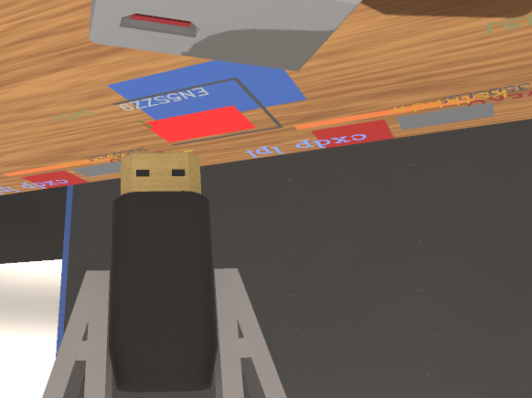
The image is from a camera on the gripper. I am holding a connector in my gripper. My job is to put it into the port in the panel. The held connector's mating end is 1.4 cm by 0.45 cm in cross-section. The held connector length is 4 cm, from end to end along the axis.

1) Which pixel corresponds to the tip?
(160, 158)

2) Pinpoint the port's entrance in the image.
(160, 24)

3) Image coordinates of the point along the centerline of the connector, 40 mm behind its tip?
(163, 384)

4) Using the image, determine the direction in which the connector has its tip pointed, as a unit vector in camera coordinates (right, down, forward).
[-0.02, -0.92, 0.40]

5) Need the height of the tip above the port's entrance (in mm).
26 mm

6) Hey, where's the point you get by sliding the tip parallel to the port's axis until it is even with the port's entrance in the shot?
(164, 28)

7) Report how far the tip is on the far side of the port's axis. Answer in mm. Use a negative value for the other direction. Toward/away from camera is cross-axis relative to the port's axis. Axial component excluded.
1

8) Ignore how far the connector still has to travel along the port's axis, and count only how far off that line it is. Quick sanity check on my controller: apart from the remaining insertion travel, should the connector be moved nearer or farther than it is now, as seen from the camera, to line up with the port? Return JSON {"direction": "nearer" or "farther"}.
{"direction": "nearer"}

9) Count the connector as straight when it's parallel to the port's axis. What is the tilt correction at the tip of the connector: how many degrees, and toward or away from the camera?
11° toward the camera

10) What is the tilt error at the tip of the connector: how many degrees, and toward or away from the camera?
11° away from the camera

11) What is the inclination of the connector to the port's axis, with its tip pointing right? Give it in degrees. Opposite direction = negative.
-2

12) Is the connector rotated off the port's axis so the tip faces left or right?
left

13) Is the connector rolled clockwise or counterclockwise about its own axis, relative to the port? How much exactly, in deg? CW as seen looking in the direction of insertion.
counterclockwise, 12 degrees
